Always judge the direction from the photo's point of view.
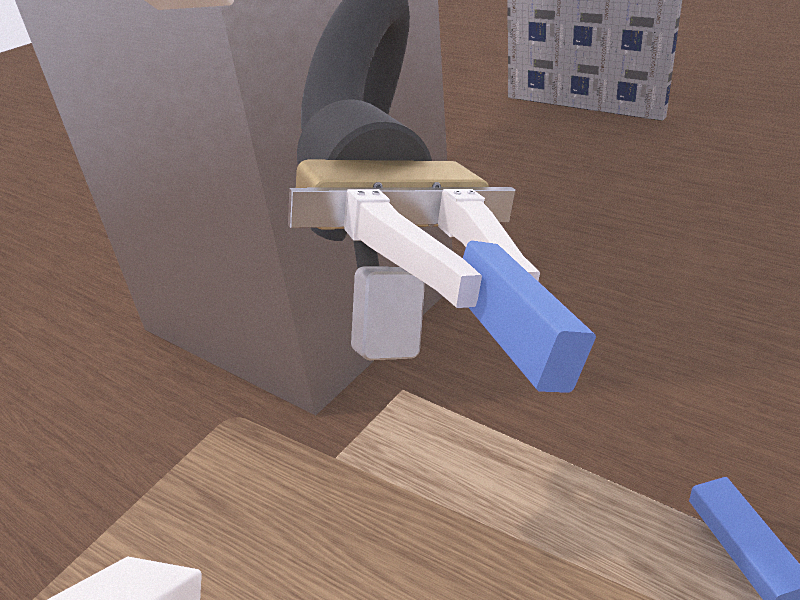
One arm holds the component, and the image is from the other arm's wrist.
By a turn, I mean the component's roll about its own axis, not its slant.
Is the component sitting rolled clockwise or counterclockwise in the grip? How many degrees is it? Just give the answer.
clockwise, 8.2 deg
